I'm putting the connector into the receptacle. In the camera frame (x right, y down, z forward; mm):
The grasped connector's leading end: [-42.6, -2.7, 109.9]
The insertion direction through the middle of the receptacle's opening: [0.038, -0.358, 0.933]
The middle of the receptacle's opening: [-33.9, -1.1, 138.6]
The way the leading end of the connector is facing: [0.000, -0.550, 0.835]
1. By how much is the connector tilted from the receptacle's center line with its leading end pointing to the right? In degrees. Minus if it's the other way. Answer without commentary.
-2
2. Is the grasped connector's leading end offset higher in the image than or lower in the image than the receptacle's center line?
Higher
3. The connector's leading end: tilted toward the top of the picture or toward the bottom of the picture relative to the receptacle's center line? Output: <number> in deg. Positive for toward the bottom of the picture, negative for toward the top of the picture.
-12
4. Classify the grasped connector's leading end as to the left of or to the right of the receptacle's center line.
Left
